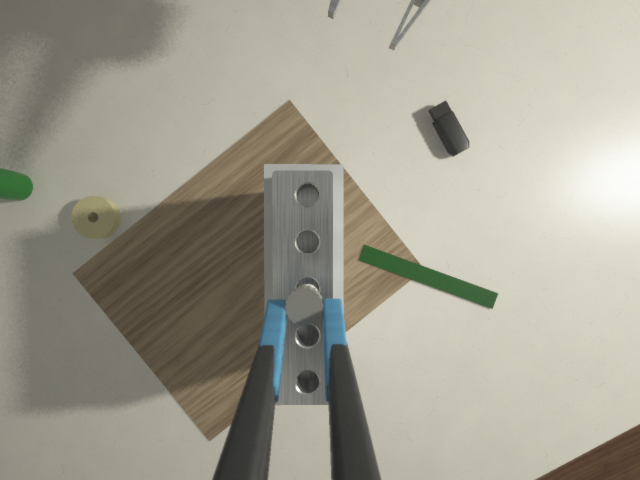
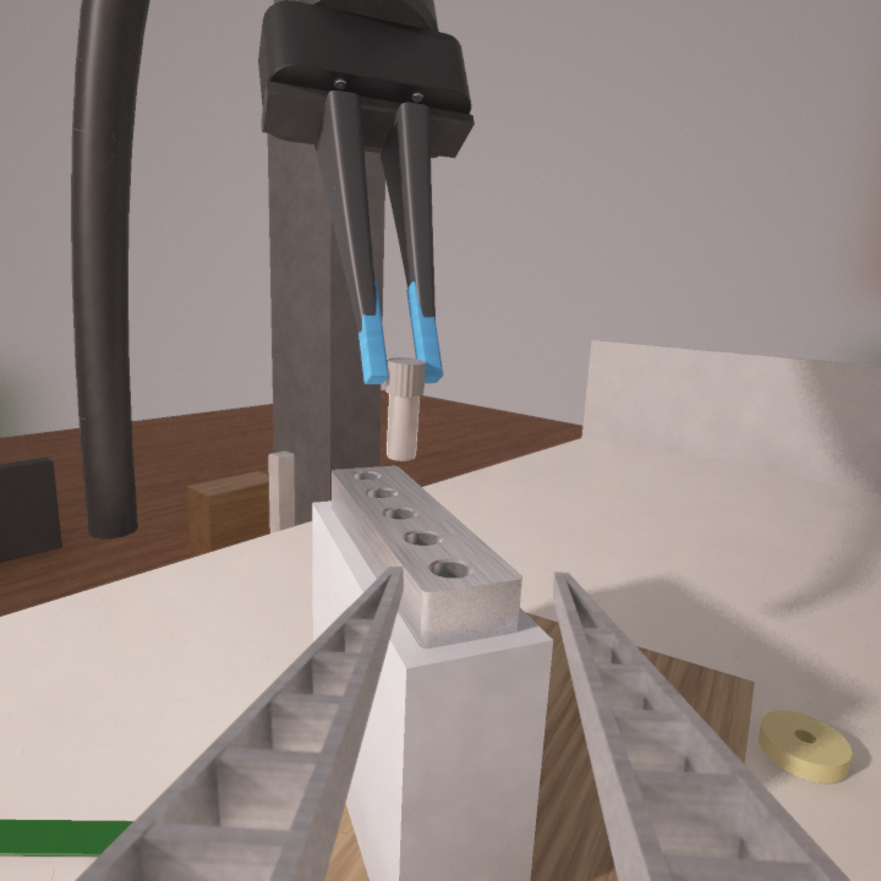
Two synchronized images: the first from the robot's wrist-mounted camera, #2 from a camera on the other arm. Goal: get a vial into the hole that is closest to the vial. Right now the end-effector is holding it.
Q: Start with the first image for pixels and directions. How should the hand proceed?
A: Swing the vial's tail end 4° down in the image, pivoting on its tip. Move the vial 0.5 mm down in the image. Then guide it straight in.

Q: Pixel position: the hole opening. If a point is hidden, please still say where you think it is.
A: x=307, y=288

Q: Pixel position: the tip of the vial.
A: x=307, y=295

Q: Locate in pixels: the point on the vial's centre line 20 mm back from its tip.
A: x=305, y=300

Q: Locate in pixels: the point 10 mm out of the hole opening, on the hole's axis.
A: x=307, y=291

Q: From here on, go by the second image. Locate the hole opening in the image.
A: x=400, y=512

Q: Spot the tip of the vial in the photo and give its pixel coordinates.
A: x=401, y=456

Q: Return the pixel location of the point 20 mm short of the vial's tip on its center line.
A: x=403, y=410

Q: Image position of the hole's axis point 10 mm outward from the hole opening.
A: x=400, y=490

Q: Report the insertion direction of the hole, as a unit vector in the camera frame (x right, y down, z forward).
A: [-0.04, 0.97, 0.23]

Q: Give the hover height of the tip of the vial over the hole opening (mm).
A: 25.4

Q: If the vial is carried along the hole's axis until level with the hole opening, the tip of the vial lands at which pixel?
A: x=399, y=513

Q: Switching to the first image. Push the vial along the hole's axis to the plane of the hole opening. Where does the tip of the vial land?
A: x=308, y=288

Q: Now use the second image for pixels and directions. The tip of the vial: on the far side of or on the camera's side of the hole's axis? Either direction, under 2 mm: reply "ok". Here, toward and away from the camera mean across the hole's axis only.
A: ok
